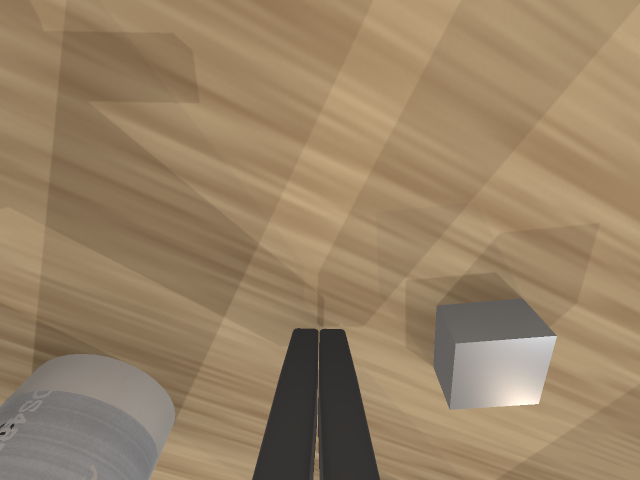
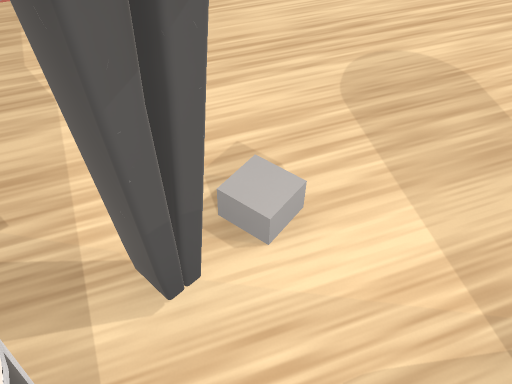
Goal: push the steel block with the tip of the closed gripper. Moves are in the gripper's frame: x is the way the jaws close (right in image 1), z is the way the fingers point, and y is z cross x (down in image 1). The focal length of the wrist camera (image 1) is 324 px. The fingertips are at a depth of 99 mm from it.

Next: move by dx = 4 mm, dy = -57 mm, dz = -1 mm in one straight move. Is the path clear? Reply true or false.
true

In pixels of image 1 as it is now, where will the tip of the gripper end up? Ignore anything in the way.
(338, 171)

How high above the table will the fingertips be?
10 mm
